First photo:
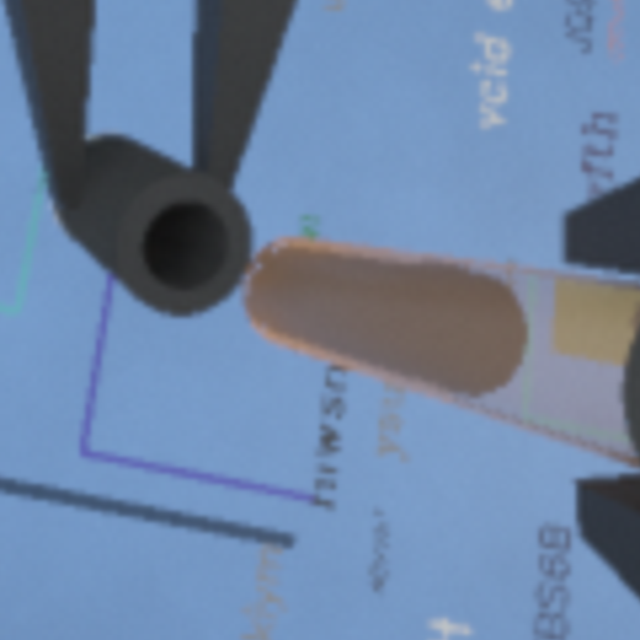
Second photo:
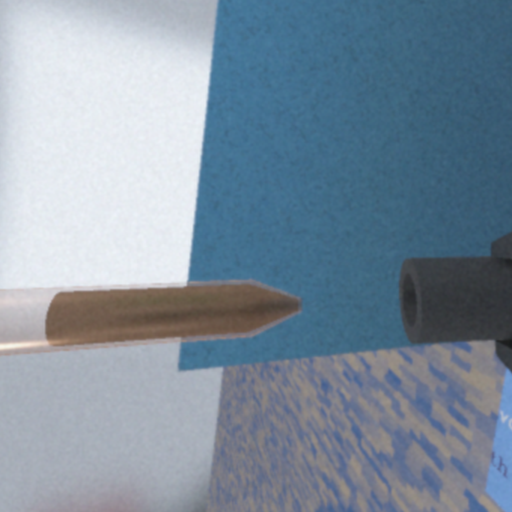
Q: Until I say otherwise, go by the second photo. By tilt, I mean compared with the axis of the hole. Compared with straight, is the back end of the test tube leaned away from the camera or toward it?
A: Toward the camera
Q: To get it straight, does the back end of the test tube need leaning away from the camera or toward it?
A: Away from the camera
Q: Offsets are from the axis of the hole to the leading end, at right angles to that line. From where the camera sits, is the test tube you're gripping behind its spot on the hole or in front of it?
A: In front
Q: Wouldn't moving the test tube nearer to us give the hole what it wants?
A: No
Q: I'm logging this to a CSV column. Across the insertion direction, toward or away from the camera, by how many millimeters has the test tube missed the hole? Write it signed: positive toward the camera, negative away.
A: 1.6
